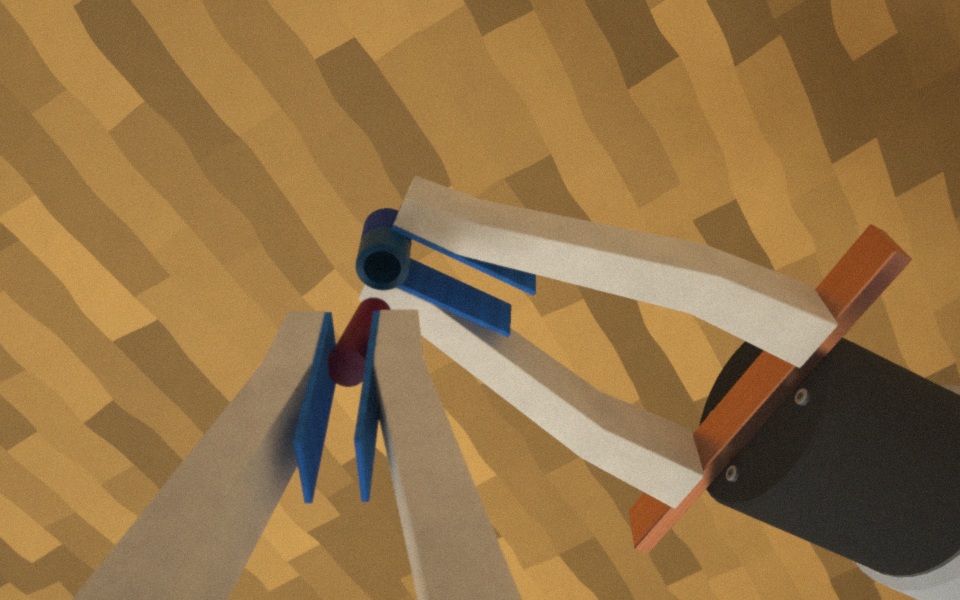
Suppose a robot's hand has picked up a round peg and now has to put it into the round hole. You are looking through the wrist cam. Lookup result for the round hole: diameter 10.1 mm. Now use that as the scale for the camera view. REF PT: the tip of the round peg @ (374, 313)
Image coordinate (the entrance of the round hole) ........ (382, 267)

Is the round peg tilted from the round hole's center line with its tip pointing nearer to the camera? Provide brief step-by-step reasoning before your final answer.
If it were straight, the round peg would be seen about 34° from end-on
It's seen about 23° from end-on
Its back end leans 34 - 23 = 11° nearer to the camera, so its tip points further from the camera
So: No
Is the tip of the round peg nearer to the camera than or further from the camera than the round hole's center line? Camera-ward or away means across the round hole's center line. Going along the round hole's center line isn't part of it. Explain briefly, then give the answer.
Tip at (374, 313), round hole at (382, 267)
Gap along the axis ≈ 3.4 mm
Pushed straight in, it lands at (375, 307)
Its miss has a component of 40.1 px further from the camera
Scale that way ≈ 3.11 px/mm
Offset = 40.1 / 3.11 = 12.9 mm
So: Further
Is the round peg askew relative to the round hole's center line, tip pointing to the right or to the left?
Right
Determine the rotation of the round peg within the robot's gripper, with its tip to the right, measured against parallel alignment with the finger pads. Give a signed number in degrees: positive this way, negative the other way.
5
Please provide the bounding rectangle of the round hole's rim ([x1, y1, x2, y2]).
[363, 251, 401, 283]
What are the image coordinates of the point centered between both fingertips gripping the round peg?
(355, 339)
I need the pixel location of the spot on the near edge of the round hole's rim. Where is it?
(384, 251)
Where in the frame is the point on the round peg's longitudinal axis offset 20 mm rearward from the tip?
(360, 341)
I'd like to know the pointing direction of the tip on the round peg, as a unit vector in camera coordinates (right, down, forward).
[0.05, -0.33, 0.94]
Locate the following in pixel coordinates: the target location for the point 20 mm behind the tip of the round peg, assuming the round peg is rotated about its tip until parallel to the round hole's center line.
(367, 357)
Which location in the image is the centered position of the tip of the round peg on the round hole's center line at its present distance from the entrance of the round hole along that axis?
(381, 274)
